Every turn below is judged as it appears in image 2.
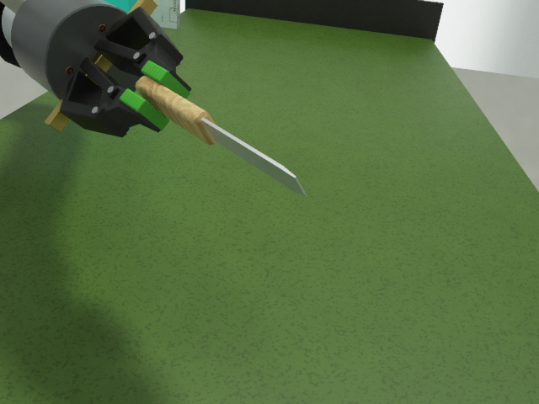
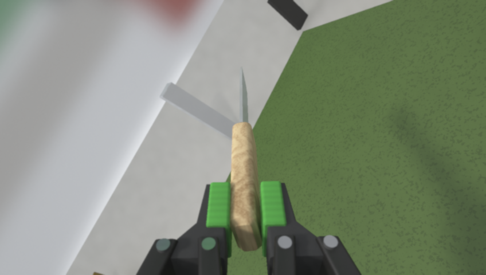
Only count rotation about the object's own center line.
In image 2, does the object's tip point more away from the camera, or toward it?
Away

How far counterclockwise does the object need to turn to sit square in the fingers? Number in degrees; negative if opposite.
-10.0
